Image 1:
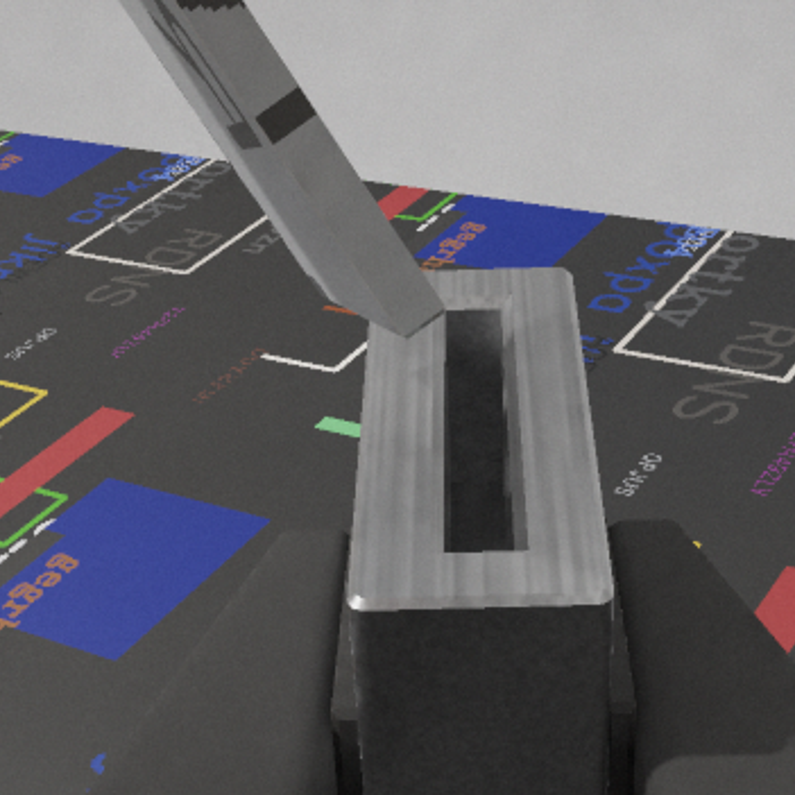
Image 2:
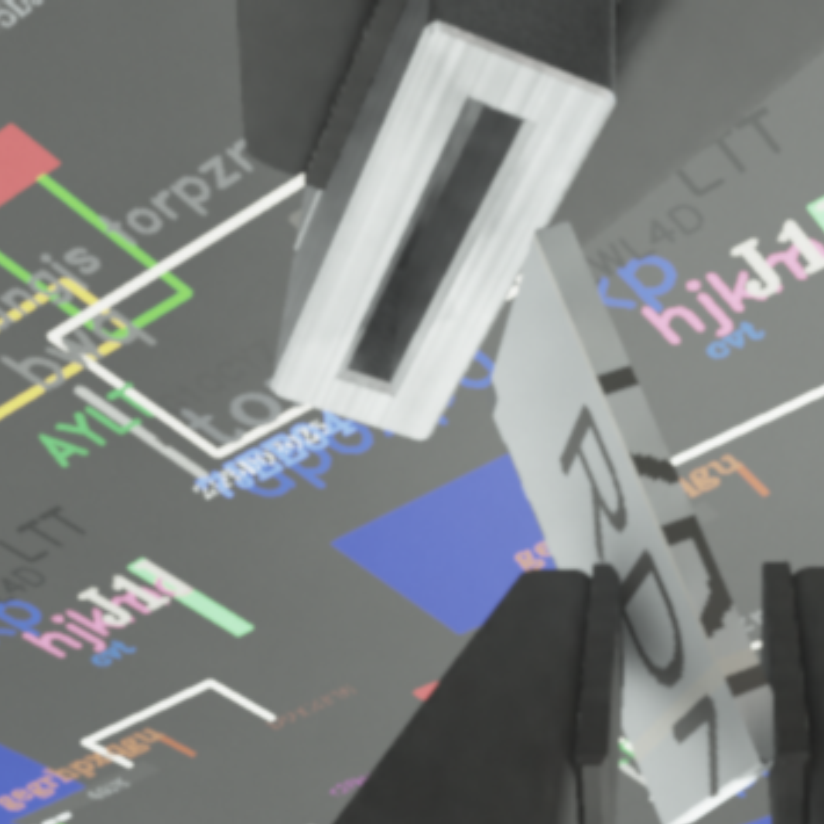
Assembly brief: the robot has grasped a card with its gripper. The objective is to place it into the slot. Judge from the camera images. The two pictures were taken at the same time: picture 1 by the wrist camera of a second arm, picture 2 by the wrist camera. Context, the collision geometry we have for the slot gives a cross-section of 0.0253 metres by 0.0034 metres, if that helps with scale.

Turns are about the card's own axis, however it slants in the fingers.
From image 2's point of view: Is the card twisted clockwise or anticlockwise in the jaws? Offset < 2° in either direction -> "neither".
Clockwise
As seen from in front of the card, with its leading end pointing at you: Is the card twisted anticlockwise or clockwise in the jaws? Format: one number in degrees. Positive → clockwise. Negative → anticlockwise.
-14.1
